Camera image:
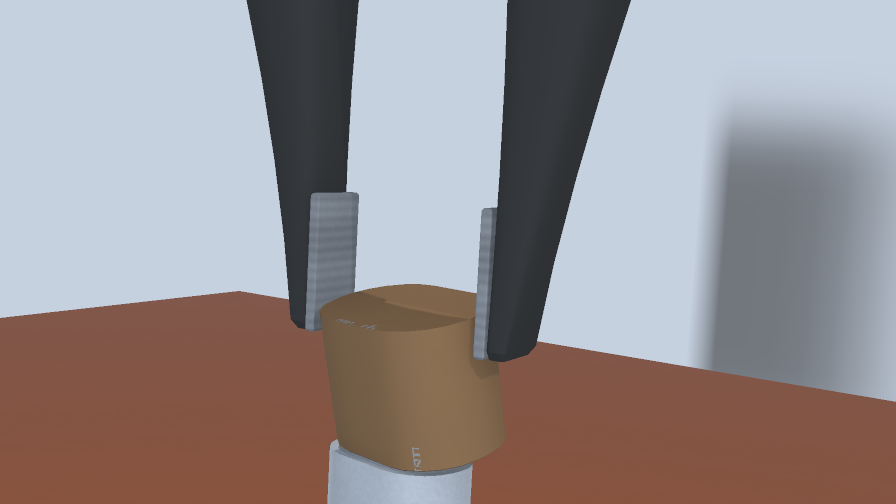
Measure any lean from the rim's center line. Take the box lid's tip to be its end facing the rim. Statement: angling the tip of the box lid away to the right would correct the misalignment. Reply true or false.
false
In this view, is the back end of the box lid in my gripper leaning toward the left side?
Yes
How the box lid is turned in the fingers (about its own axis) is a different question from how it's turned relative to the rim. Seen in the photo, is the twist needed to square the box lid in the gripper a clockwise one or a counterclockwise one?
It's a counterclockwise twist.
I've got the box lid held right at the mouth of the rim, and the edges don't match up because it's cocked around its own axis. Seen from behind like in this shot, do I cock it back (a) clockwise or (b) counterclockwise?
b
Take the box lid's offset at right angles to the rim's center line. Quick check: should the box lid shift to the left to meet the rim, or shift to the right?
It should shift to the left.
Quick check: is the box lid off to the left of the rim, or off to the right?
It's off to the right.
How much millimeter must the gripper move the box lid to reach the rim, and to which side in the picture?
4 mm to the left
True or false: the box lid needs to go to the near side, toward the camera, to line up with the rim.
True
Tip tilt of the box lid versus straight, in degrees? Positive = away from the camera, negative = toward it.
+7°
